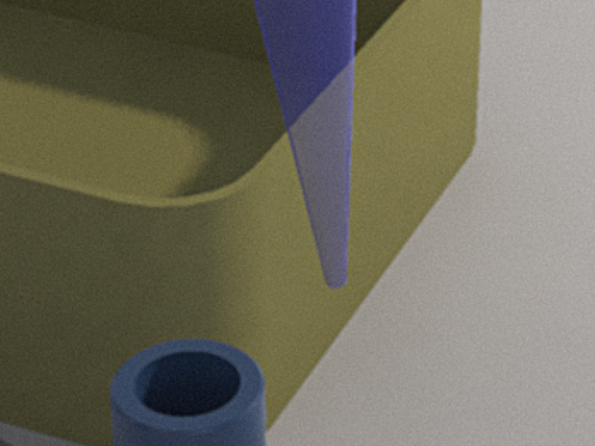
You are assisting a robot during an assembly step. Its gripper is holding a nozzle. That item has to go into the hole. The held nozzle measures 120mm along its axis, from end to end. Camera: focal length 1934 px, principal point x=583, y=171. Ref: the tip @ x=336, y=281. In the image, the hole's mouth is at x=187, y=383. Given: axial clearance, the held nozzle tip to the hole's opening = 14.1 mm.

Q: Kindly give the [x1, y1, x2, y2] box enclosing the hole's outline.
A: [133, 350, 241, 417]
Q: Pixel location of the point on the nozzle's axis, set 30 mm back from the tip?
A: x=311, y=56
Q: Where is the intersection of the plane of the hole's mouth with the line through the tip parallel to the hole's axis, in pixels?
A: x=336, y=384
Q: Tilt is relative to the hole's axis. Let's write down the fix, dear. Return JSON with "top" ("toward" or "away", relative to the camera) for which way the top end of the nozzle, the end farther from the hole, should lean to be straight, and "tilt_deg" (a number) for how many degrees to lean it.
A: {"top": "away", "tilt_deg": 6}
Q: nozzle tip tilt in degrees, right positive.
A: 5
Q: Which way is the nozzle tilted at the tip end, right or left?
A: Right
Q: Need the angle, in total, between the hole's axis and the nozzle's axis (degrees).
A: 8 degrees
